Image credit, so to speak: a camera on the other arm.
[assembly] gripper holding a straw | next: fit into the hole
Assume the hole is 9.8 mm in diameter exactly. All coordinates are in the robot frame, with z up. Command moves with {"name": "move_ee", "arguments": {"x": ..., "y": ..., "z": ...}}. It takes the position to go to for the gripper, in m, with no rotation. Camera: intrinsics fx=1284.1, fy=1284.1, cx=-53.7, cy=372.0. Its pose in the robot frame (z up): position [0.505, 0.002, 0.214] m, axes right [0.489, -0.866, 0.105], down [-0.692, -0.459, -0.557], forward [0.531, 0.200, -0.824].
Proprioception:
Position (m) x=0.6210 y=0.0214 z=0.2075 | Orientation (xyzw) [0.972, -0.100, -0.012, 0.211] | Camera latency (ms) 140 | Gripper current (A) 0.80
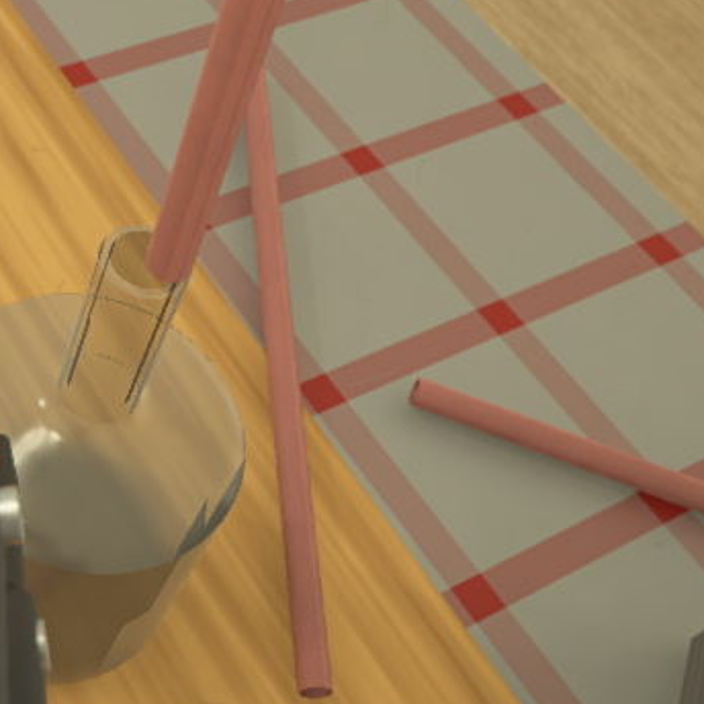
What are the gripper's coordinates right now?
x=0.6210 y=0.0214 z=0.2075

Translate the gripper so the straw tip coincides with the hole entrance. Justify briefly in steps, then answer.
Now at x=0.6210 y=0.0214 z=0.2075
Move by x=0.0011 y=0.0031 z=-0.0021
x: 0.6210 + 0.0011 = 0.6221
y: 0.0214 + 0.0031 = 0.0245
z: 0.2075 - 0.0021 = 0.2054
Answer: {"name": "move_ee", "arguments": {"x": 0.6221, "y": 0.0245, "z": 0.2054}}
